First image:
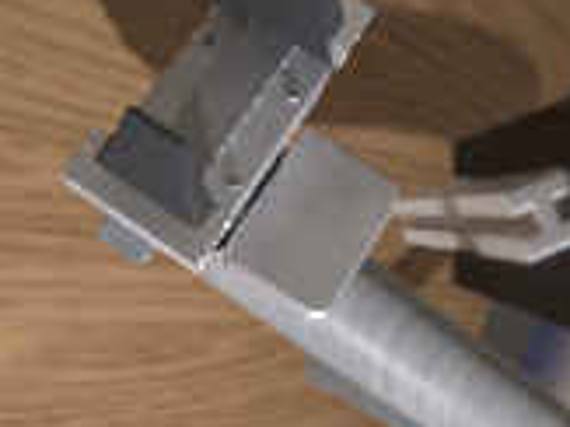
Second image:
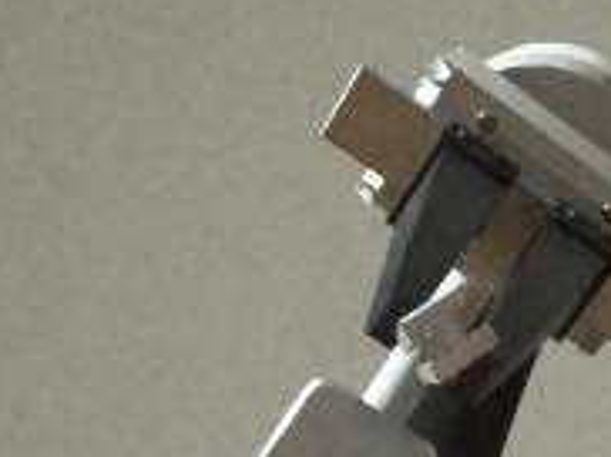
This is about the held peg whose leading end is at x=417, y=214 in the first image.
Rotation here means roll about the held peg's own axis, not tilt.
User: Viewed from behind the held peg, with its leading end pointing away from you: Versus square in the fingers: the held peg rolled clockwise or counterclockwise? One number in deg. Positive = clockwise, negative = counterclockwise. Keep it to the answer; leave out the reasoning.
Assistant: -21.2
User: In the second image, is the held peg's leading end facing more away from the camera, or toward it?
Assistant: Toward
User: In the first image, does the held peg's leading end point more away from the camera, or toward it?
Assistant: Away
